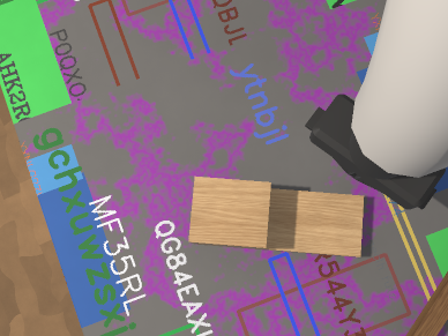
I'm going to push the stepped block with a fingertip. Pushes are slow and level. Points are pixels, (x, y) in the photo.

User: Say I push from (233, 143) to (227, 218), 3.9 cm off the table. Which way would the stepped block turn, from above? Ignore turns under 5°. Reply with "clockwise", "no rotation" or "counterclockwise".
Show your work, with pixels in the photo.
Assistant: In the photo, it goes mostly down.
The center of mass is at (256, 217).
The push's line passes left of the center of mass.
Pushing down, left of the center of mass, turns it counterclockwise.
Answer: counterclockwise
